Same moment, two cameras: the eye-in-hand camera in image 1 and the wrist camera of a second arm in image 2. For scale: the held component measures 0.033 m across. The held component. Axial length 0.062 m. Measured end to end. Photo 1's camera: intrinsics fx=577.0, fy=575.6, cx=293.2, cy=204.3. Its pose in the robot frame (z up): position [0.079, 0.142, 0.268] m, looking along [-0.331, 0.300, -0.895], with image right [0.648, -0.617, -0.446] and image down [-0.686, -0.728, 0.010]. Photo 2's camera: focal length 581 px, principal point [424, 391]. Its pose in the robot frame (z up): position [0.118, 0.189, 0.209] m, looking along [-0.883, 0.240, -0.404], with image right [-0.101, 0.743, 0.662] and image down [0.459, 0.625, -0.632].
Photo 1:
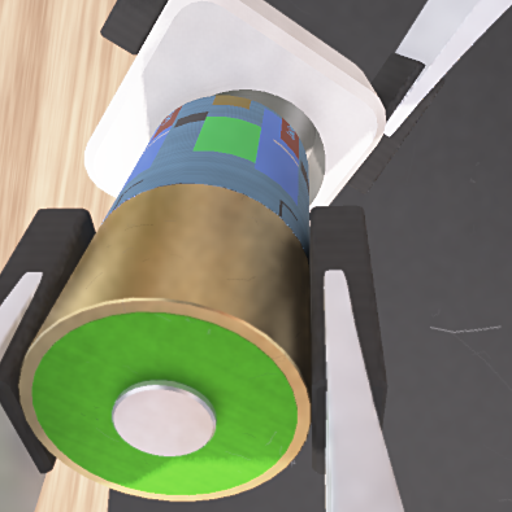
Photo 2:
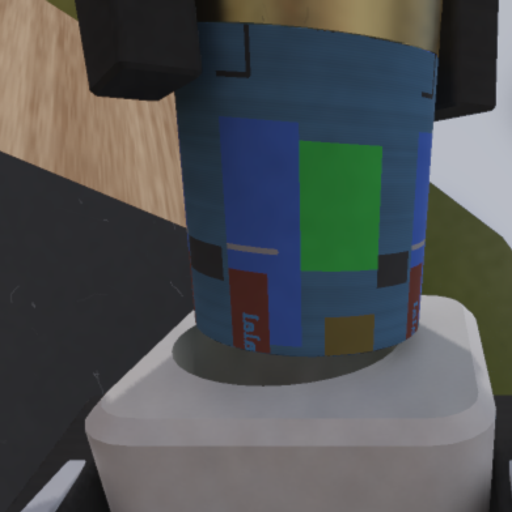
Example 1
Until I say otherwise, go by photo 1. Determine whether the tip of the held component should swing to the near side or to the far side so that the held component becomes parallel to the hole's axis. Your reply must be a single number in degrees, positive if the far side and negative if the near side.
+0.7

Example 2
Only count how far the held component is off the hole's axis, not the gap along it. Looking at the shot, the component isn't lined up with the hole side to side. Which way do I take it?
Right
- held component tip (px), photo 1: [228, 172]
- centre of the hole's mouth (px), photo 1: [245, 167]
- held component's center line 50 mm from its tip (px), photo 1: [183, 345]
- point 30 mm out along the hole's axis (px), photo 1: [246, 247]
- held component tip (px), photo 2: [311, 319]
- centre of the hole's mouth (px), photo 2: [290, 336]
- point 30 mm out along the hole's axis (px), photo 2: [265, 117]
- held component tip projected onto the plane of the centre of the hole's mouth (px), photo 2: [312, 331]
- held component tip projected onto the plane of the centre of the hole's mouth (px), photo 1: [228, 168]

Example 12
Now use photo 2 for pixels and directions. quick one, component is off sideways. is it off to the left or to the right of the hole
to the right

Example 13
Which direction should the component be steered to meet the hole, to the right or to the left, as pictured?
It should be steered to the left.
